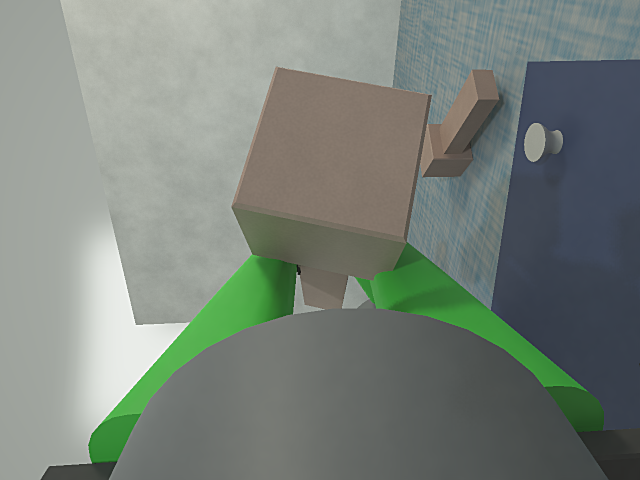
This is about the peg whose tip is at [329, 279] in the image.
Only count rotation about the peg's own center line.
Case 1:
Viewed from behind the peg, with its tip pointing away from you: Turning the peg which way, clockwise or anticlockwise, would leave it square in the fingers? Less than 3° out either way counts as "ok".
Anticlockwise
